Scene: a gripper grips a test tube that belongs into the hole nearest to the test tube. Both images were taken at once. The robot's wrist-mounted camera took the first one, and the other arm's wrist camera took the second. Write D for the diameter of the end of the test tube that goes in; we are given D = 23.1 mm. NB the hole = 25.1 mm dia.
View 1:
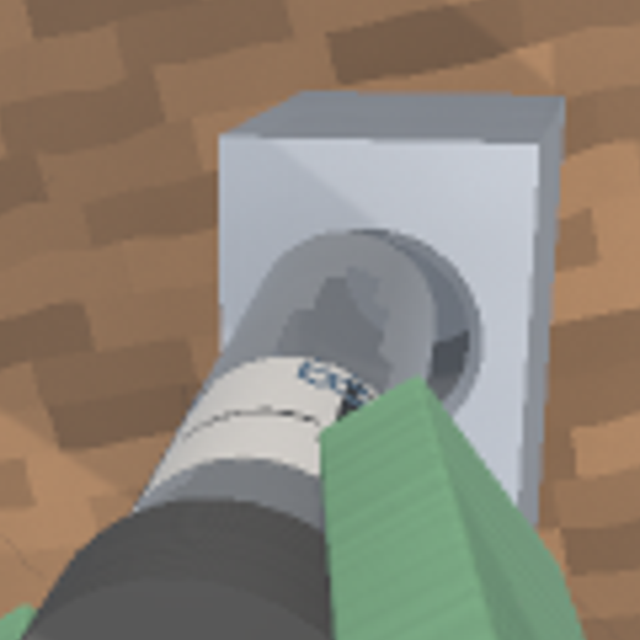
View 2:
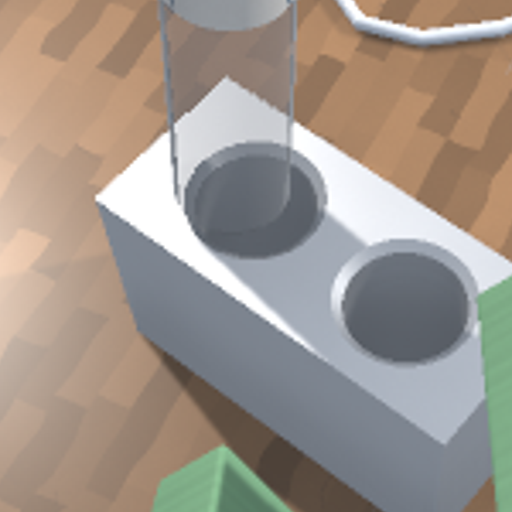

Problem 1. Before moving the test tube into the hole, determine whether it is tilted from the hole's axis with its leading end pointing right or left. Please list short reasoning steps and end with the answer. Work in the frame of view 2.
Leading end at [232, 189]
30 mm back along its center line: [229, 85]
If it were straight, that would be at [216, 90]
The difference has a component of 14.4 px right
At about 5.58 px/mm, that's 14.4 / 5.58 = 2.6 mm
Its rear end leans asin(2.6 / 30) = 5° that way, so its leading end points left
So: left

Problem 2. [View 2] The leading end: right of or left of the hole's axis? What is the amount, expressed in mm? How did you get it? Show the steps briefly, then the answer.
Leading end at [232, 189], hole at [255, 199]
Gap along the axis ≈ 3.2 mm
Pushed straight in, it lands at [233, 199]
Its miss has a component of 21.8 px left
Scale that way ≈ 4.96 px/mm
Offset = 21.8 / 4.96 = 4.4 mm
So: left, 4.4 mm

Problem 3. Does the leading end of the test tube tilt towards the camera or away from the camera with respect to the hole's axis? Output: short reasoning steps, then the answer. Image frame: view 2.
If it were straight, the test tube would be seen about 36° from end-on
It's seen about 38° from end-on
Its rear end leans 38 - 36 = 2° away from the camera, so its leading end points towards the camera
So: towards
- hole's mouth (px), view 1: [370, 341]
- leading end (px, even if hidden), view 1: [345, 320]
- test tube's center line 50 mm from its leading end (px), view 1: [297, 454]
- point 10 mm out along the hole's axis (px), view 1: [357, 361]
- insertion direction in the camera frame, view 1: [0.24, -0.37, 0.90]
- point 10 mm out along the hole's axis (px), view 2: [251, 169]
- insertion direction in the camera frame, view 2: [-0.02, 0.44, 0.90]
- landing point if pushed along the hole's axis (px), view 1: [349, 314]

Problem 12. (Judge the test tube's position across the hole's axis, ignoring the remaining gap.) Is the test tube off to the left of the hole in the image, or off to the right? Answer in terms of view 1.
It's off to the left.

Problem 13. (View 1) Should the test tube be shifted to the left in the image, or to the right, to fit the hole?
It should be shifted to the right.
